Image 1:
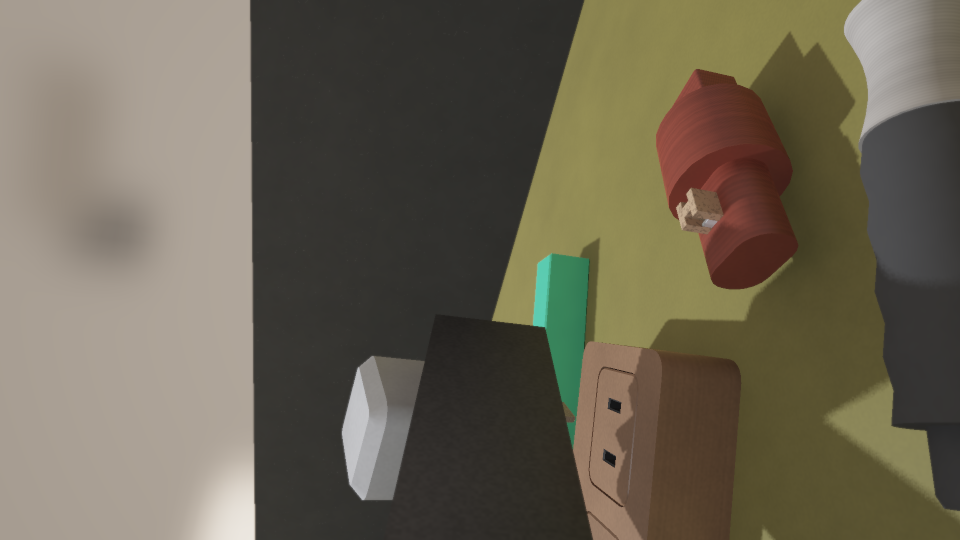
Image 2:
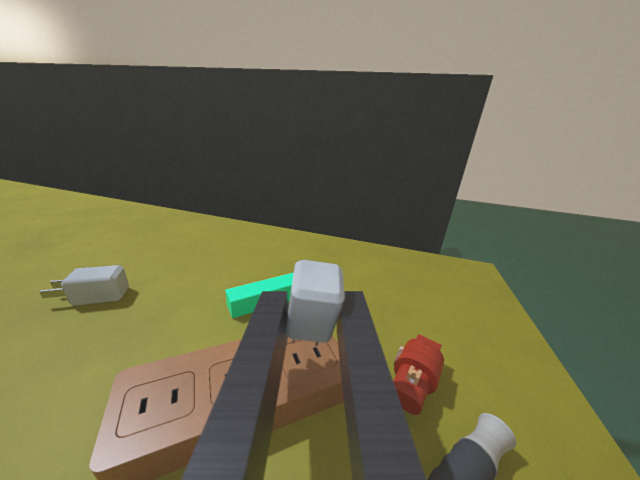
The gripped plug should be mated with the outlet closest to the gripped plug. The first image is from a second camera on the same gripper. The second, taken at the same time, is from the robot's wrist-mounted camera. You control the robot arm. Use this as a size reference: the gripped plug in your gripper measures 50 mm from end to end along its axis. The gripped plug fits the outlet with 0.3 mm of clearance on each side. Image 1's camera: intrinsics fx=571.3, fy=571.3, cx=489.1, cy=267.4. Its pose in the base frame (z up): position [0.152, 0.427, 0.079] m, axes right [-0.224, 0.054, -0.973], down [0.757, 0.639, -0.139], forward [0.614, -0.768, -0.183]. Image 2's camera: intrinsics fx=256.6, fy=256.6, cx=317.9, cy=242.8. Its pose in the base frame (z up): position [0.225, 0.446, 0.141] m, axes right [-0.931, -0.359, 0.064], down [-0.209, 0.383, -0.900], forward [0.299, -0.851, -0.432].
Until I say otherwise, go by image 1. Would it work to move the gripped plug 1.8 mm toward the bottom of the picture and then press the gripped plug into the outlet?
No. That move goes the wrong way. Tilt the gripped plug's rear end 12.7° further from the camera, pivoting on its leading end. Turn it 23.7° anticlockwise, as seen from its rear end. Move the gripped plug 1.8 mm toward the top of the picture. Then push it straight in.
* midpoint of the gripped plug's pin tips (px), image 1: (561, 434)
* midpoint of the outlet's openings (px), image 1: (611, 431)
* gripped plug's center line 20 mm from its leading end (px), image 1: (485, 430)
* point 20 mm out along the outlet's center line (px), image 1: (533, 424)
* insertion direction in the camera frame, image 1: [0.97, 0.14, 0.18]
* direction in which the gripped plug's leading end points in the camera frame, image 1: [0.90, 0.16, 0.39]
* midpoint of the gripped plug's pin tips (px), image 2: (305, 339)
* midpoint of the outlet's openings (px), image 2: (306, 355)
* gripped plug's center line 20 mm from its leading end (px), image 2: (310, 317)
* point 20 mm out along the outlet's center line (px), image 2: (308, 329)
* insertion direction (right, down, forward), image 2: [-0.06, 0.90, 0.43]
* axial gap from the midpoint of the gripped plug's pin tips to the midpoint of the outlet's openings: 12.9 mm
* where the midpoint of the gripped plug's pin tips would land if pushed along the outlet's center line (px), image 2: (304, 356)
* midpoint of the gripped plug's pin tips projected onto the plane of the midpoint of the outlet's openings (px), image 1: (611, 439)
